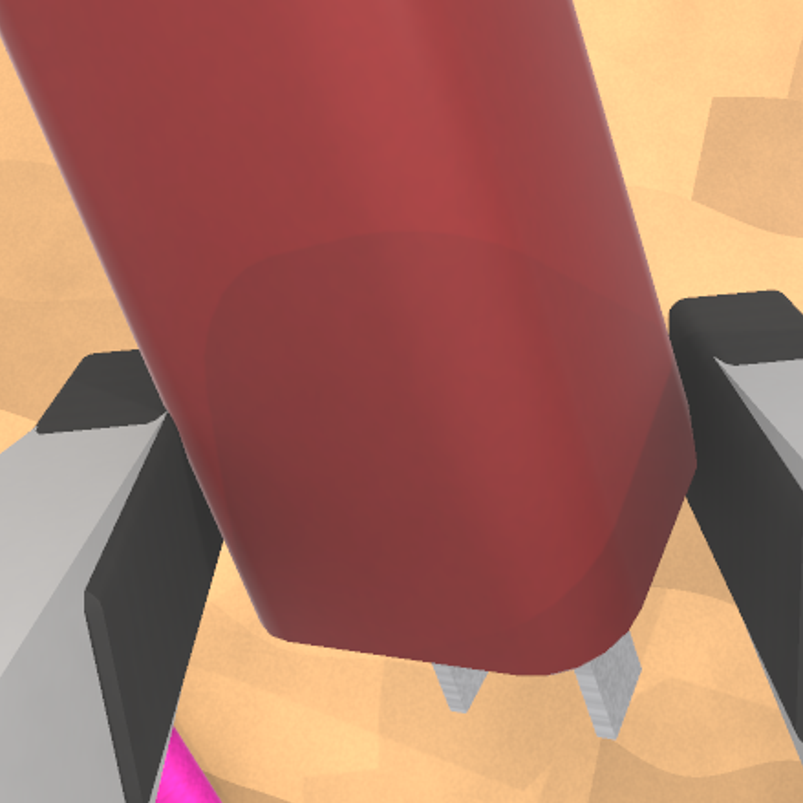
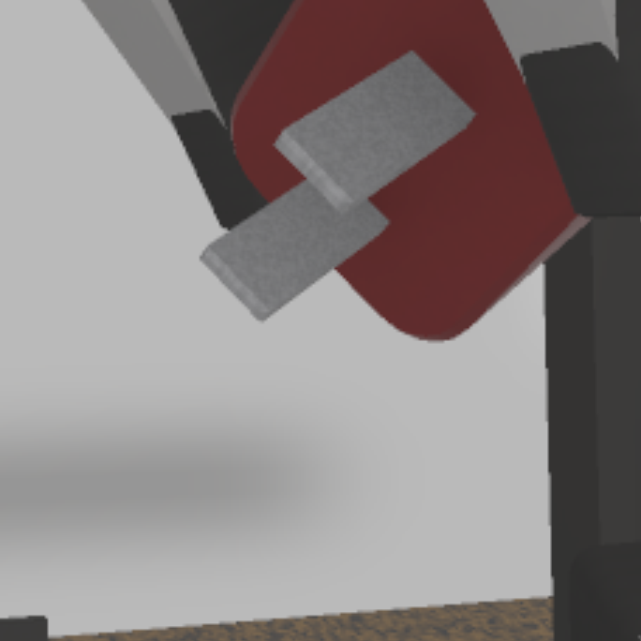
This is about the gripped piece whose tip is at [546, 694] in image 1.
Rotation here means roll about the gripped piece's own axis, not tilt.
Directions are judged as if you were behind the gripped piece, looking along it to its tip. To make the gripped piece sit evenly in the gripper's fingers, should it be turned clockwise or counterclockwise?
Counterclockwise
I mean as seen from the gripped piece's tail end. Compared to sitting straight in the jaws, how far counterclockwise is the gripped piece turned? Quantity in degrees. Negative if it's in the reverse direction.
-31
